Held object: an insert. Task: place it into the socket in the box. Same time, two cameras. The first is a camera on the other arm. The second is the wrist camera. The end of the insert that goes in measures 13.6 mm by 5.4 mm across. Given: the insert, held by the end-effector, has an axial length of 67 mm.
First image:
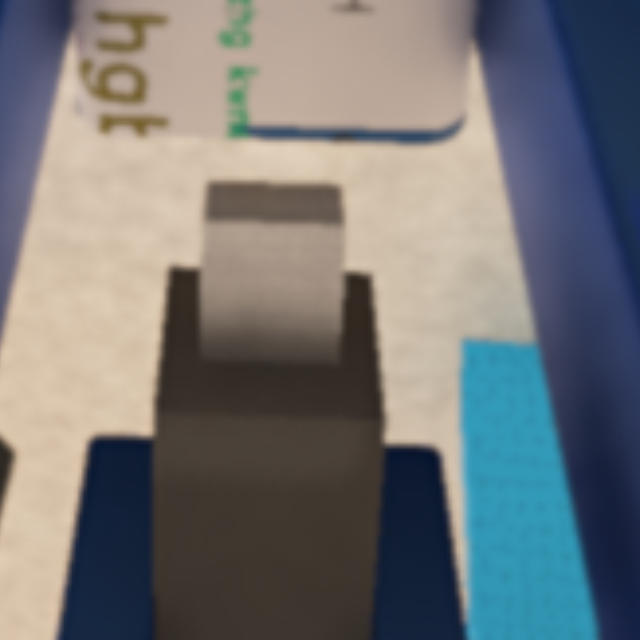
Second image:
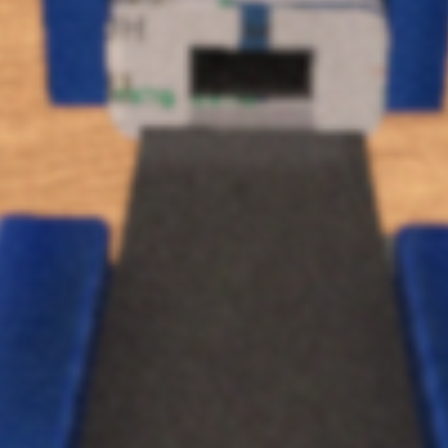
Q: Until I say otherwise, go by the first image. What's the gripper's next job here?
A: It's lined up and straight, so guide it straight in.
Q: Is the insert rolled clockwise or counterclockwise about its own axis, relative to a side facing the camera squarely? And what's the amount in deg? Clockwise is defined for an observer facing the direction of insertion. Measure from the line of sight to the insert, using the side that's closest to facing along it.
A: Clockwise, 1.3 degrees
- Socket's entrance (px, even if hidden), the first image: (277, 71)
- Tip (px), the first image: (274, 202)
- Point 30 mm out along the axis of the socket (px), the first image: (270, 320)
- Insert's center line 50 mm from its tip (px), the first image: (262, 565)
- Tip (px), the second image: (251, 126)
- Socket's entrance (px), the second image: (251, 73)
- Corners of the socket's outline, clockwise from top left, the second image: (195, 51), (309, 53), (307, 95), (194, 93)
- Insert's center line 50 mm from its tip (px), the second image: (249, 411)
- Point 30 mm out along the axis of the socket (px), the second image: (251, 192)
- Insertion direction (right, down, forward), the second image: [0.02, -0.40, 0.92]
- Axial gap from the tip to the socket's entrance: 15.0 mm
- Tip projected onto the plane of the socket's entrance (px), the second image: (251, 72)
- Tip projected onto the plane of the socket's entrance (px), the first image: (277, 71)
